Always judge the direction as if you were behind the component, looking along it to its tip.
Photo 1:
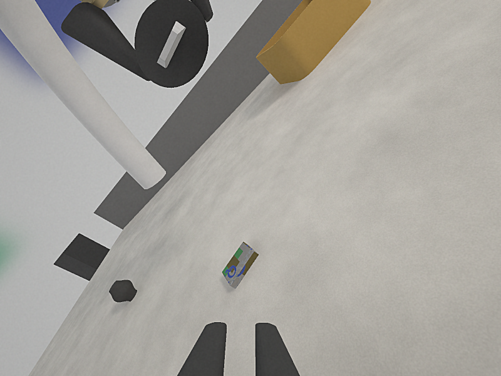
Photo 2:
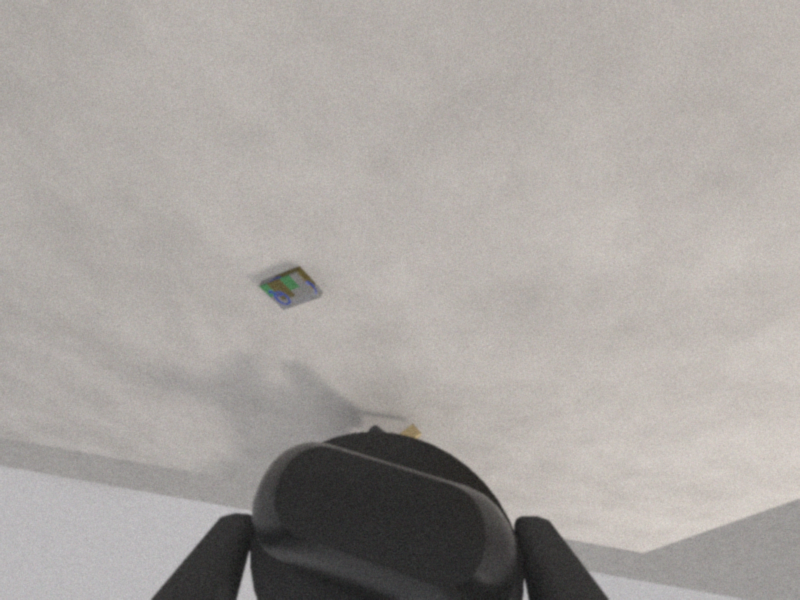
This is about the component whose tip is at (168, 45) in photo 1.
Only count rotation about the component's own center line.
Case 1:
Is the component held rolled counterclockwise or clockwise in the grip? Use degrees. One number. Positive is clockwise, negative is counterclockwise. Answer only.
+16.1

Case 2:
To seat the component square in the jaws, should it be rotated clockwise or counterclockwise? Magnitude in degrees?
counterclockwise, 16.1°

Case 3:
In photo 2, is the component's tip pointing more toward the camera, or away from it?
away
